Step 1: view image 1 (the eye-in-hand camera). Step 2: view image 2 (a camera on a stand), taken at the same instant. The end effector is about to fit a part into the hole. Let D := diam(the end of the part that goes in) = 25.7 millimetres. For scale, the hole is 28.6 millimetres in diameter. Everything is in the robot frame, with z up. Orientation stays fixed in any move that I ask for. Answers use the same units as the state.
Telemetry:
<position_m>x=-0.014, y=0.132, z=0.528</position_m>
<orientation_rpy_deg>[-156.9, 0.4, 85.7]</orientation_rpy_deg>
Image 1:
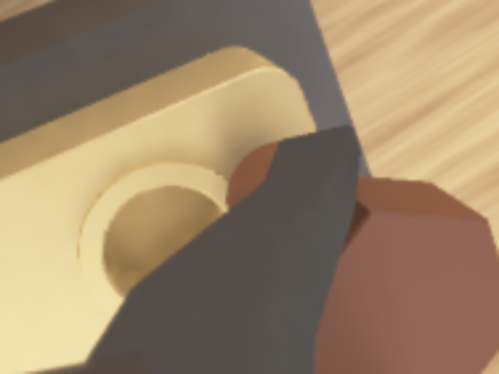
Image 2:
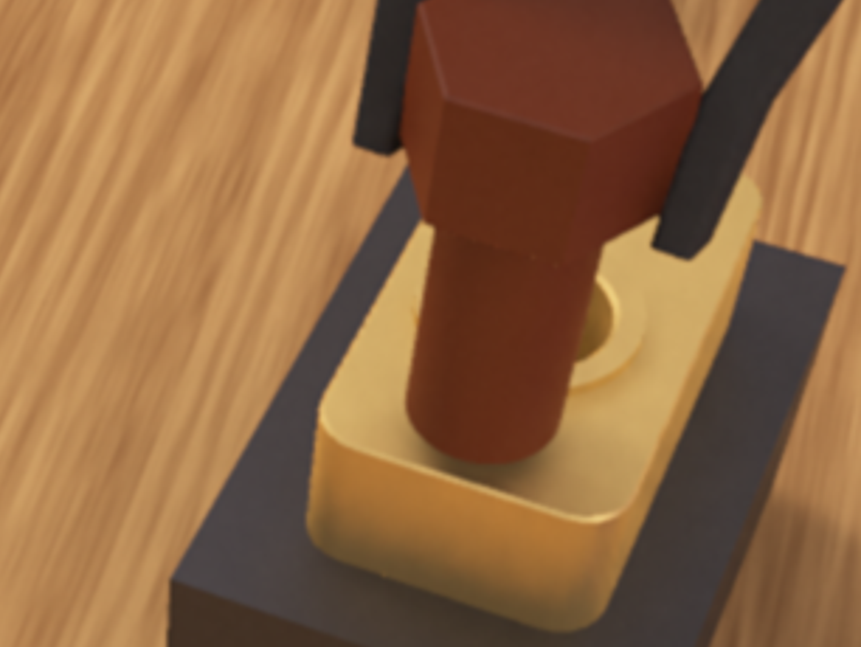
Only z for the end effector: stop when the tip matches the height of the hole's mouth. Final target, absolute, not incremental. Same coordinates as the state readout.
x=-0.014, y=0.132, z=0.528
